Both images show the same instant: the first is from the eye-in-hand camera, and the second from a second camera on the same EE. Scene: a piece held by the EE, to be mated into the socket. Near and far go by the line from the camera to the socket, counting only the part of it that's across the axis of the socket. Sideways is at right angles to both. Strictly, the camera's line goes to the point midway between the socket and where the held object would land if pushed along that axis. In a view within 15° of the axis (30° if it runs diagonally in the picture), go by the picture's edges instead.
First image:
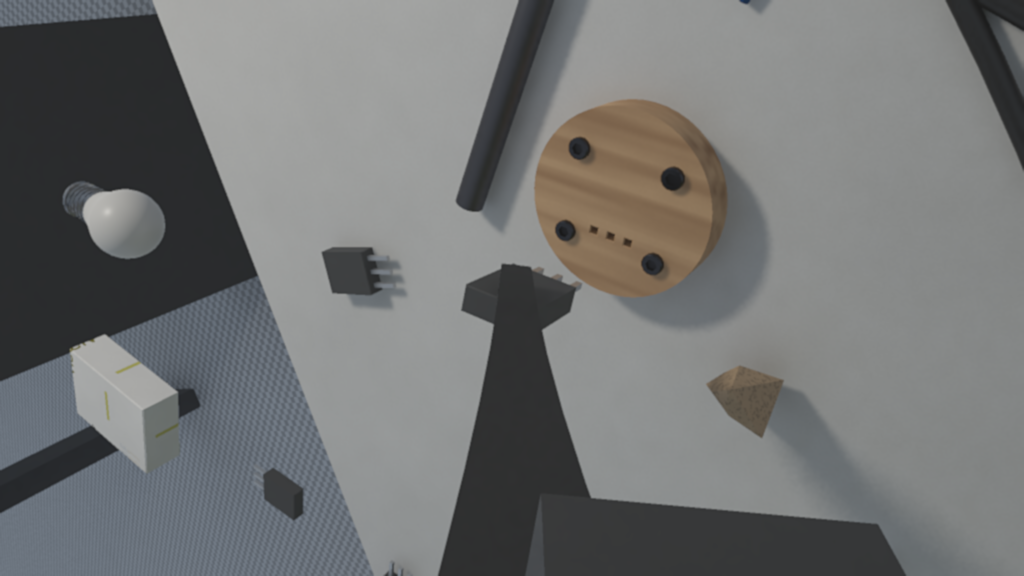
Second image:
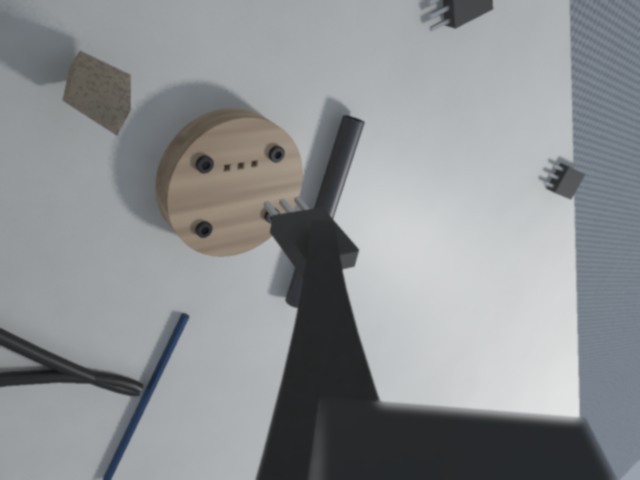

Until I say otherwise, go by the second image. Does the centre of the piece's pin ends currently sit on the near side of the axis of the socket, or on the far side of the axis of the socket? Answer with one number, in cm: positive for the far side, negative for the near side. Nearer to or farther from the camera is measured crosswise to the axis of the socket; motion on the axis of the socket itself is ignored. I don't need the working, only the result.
-0.17
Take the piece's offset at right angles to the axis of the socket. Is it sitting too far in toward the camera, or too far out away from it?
Too far in toward the camera
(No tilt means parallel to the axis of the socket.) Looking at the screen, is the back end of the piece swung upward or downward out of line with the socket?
downward
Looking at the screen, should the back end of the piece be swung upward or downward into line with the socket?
upward
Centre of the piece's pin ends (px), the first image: (559, 277)
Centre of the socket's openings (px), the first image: (610, 236)
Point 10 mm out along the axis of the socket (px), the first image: (592, 248)
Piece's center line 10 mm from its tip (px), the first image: (540, 287)
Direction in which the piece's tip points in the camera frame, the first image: [0.48, -0.24, 0.85]
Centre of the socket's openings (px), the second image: (240, 165)
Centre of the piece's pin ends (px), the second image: (281, 201)
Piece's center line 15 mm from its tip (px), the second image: (305, 230)
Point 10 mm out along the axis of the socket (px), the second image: (255, 177)
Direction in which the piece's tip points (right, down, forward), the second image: [-0.48, -0.59, 0.65]
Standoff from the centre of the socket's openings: 2.91 cm
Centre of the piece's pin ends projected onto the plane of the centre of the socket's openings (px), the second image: (236, 164)
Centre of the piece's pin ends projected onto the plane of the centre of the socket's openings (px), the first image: (615, 241)
